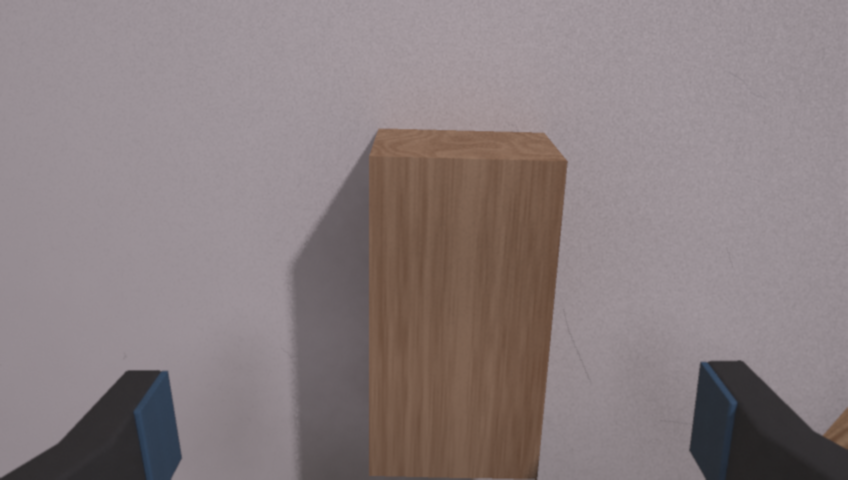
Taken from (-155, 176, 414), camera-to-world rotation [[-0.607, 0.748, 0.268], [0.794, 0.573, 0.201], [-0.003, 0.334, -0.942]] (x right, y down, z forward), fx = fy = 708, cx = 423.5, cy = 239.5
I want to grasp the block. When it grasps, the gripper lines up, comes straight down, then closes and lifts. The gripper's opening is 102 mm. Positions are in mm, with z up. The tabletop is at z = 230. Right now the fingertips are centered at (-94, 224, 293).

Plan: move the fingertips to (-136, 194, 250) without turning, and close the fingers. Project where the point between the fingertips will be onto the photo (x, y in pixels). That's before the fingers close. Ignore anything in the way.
(440, 109)

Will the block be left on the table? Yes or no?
Yes
